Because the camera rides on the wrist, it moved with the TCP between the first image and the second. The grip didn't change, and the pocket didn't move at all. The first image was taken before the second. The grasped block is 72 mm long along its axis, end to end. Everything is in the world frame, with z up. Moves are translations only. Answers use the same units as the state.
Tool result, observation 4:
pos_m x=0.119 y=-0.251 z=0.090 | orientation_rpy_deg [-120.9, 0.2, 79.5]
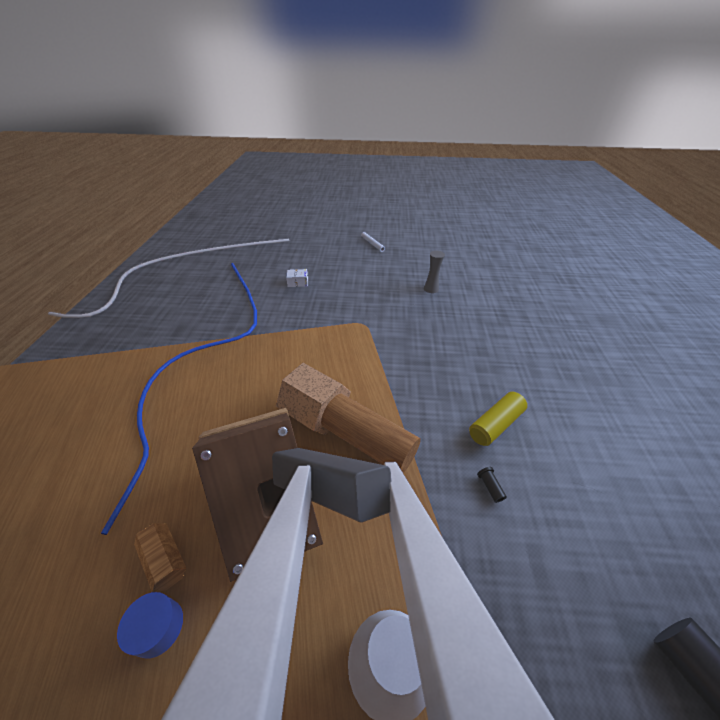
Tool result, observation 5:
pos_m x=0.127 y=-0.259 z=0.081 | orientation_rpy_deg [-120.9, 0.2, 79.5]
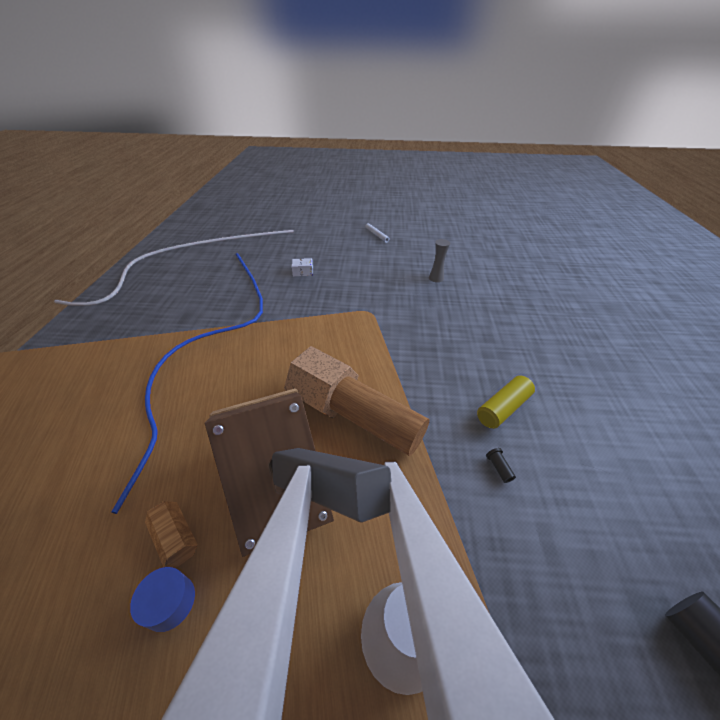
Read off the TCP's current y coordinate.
-0.259 m
